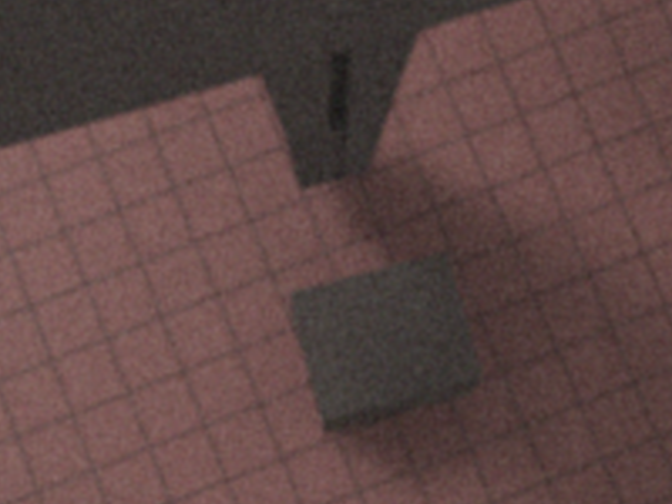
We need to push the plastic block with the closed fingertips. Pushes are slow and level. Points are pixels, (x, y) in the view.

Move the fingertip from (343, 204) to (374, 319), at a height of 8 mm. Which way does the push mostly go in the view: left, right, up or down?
down

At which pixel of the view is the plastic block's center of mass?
(383, 345)

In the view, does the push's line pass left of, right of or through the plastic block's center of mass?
Through it

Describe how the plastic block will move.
It slides along with almost no turn.
